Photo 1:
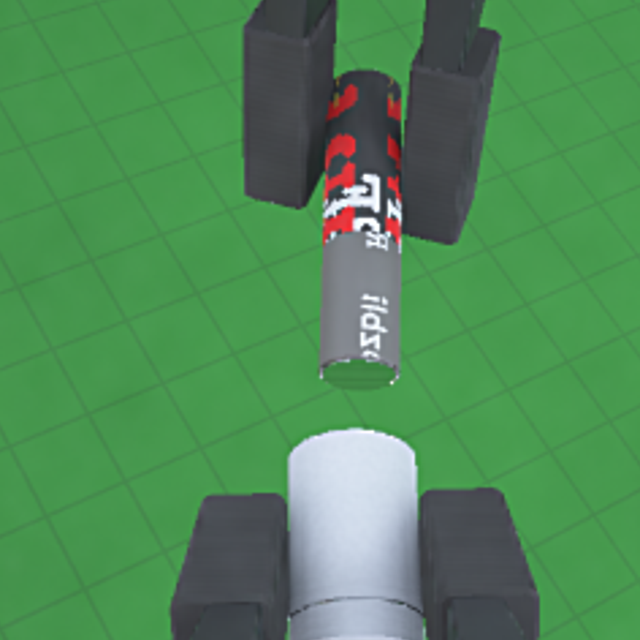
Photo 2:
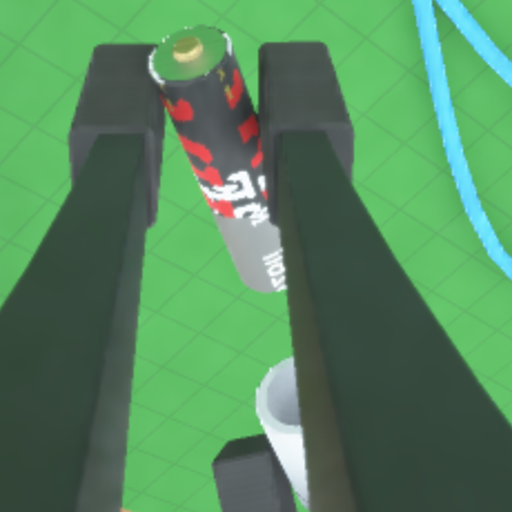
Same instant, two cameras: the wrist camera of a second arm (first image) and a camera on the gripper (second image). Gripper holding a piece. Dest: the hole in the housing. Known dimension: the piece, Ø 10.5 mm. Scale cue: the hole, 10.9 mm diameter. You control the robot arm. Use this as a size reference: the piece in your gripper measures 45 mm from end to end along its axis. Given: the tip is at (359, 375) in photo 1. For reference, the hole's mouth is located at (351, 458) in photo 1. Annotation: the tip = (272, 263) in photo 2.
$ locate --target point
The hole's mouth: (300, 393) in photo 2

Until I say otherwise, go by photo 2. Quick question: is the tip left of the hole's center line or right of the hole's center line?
right

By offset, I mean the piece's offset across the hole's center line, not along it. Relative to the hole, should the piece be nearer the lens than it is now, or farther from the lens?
Nearer

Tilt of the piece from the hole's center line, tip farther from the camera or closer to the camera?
farther

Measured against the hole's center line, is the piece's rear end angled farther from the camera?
no
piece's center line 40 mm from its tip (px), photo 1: (364, 115)
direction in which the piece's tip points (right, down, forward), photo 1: [-0.01, 0.94, -0.35]
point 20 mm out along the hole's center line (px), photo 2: (262, 309)
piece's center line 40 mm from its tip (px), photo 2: (198, 76)
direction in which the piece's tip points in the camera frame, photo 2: [0.26, 0.72, 0.64]
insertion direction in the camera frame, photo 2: [0.30, 0.78, 0.55]
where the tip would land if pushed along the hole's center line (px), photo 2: (302, 334)
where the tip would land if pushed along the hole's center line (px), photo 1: (362, 497)
